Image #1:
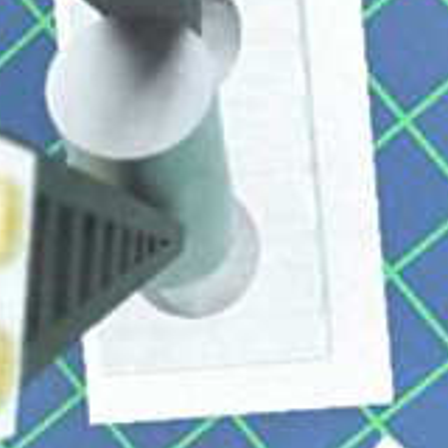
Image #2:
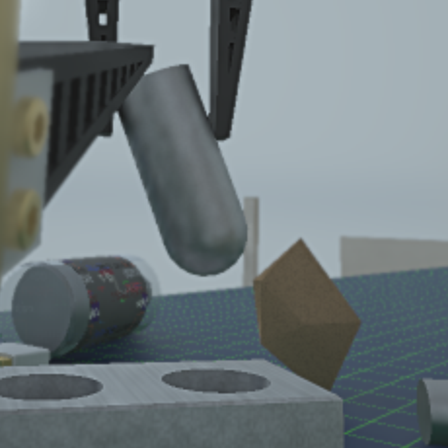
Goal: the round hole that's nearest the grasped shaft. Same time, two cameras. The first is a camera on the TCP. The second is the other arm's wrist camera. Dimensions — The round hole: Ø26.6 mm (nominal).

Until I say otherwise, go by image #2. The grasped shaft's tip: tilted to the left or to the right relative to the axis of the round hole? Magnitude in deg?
Right, 22°
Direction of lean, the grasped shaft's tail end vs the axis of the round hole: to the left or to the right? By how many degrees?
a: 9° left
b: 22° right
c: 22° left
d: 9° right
c
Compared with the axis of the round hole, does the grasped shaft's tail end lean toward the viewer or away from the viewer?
Toward
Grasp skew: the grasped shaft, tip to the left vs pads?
No
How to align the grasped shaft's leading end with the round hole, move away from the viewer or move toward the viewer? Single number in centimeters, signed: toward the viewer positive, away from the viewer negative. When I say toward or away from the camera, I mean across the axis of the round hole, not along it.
0.20
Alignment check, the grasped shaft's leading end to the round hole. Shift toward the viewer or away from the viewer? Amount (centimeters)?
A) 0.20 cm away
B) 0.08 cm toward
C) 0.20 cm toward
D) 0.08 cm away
C
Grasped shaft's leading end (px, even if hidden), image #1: (178, 249)
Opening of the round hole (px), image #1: (191, 250)
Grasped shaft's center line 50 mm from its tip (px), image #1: (133, 93)
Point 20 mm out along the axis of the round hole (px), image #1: (173, 245)
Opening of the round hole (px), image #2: (216, 380)
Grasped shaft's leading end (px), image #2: (219, 272)
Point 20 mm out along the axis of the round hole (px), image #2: (217, 294)
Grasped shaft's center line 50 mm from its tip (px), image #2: (153, 88)
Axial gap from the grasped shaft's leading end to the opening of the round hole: 2.50 cm
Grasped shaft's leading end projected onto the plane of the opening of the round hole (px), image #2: (217, 378)
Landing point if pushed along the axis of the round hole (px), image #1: (200, 254)
